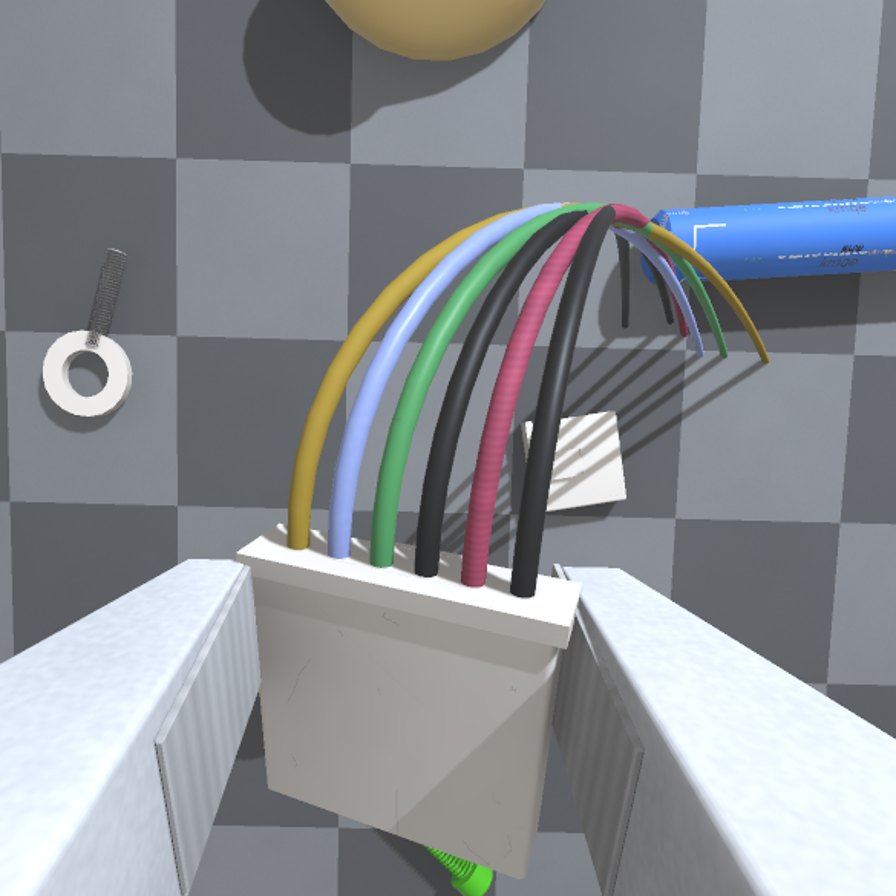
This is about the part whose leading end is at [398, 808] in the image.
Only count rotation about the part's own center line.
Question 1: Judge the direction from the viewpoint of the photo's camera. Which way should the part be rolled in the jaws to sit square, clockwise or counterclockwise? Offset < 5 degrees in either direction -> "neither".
Counterclockwise

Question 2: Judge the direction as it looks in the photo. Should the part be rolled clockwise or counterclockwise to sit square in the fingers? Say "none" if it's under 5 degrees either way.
Counterclockwise
